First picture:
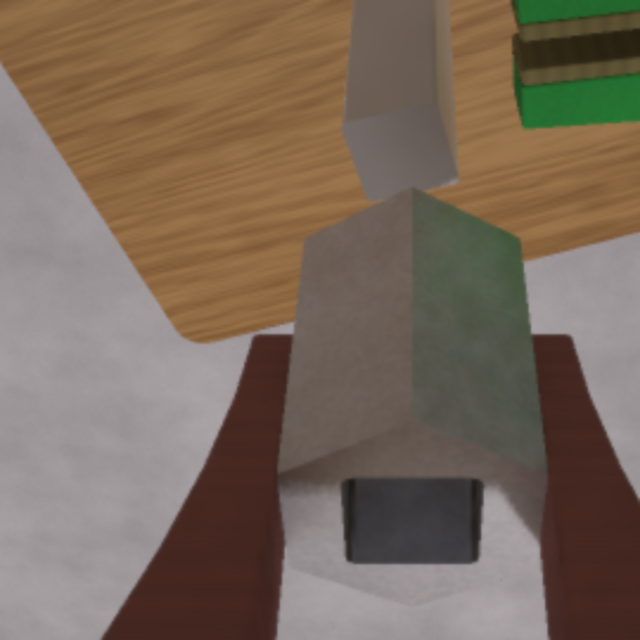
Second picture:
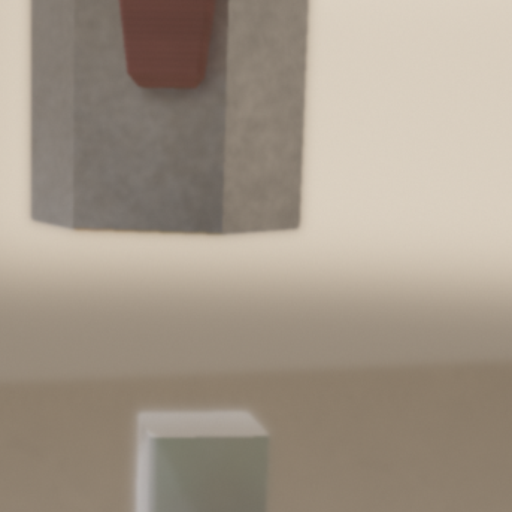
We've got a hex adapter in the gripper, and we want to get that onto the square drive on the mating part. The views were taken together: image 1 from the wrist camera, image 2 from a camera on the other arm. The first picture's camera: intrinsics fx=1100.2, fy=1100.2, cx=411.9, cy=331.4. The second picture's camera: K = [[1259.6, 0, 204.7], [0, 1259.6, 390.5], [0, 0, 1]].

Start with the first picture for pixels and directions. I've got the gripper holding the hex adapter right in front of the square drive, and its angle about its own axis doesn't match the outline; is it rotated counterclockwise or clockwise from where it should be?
It's rotated 15° clockwise from where it should be.
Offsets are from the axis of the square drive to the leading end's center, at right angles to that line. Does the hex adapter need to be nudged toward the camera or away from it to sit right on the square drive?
Toward it
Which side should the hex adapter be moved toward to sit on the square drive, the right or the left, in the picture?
left
